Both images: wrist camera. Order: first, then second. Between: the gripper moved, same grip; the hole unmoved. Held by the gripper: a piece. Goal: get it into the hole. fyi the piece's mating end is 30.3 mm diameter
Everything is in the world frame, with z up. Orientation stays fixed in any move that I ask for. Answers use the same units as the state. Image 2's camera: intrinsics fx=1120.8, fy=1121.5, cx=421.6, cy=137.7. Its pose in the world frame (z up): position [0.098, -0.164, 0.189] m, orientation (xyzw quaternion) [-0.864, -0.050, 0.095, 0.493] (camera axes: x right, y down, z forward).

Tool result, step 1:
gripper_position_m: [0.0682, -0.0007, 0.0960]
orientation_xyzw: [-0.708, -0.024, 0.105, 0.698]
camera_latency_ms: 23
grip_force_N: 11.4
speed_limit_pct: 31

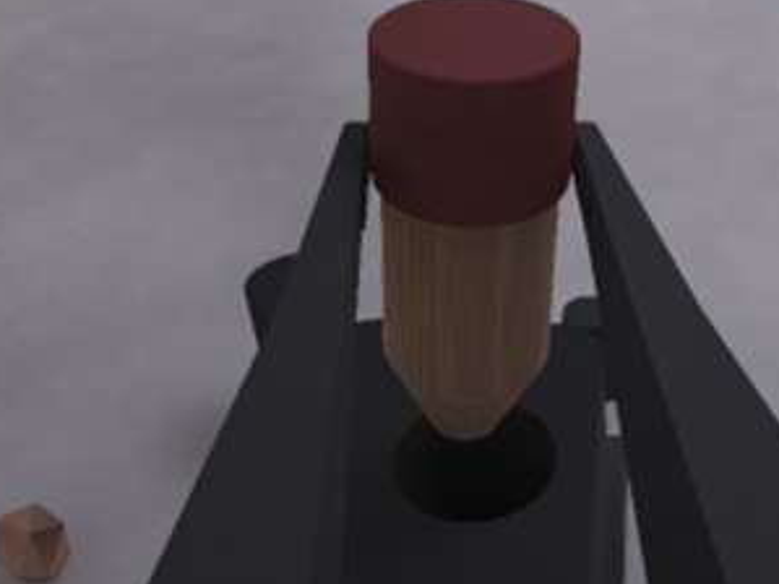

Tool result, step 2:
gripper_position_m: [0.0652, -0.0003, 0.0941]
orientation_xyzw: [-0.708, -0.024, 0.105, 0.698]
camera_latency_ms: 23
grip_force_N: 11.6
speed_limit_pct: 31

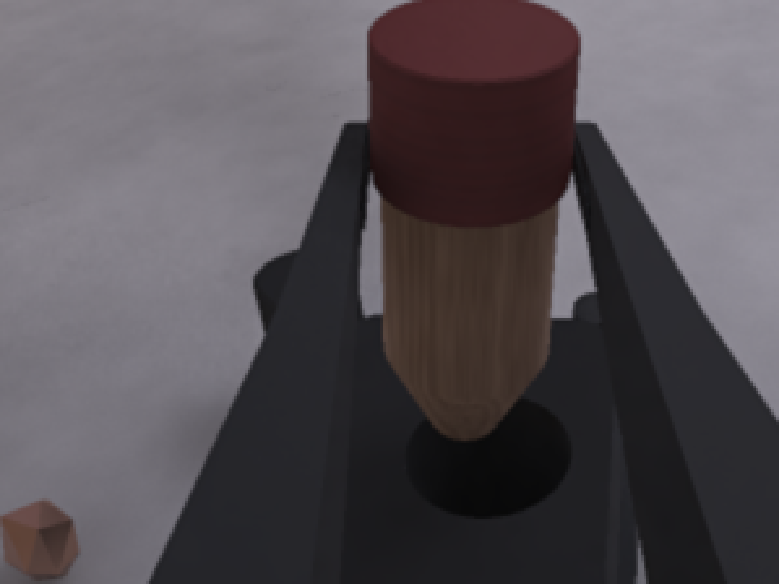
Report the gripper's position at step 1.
[0.0682, -0.0007, 0.0960]

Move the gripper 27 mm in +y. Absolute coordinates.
[0.0652, 0.0267, 0.0941]

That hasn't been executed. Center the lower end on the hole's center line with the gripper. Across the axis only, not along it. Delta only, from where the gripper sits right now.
[0.0034, 0.0015, 0.0000]

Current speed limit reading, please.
31%
